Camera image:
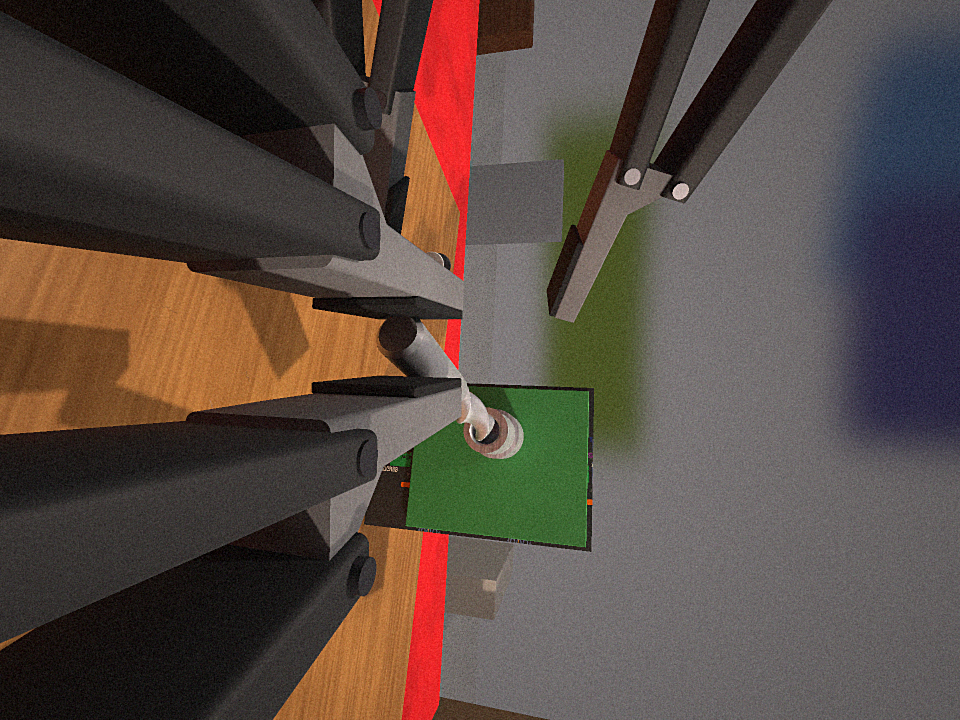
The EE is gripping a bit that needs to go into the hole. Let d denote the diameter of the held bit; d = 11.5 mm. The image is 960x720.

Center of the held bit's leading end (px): (484, 429)
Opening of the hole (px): (485, 430)
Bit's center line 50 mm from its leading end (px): (450, 391)
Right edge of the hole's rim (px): (499, 429)
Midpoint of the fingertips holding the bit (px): (419, 348)
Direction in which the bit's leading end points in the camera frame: [0.22, 0.38, 0.90]

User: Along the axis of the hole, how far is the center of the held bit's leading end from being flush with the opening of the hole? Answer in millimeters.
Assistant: Hard to tell when looking along the axis: probably 5 to 26 mm. A side view would help.
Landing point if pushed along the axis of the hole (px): (492, 432)

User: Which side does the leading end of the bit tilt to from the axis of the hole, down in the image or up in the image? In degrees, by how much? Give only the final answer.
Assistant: Down, 9°

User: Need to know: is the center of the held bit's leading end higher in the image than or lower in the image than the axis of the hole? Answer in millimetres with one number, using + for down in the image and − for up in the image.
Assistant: +1.0

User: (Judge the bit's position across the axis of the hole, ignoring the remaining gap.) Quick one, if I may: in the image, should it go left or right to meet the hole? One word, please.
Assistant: left

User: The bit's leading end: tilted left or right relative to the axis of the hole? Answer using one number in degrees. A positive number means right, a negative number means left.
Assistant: +1
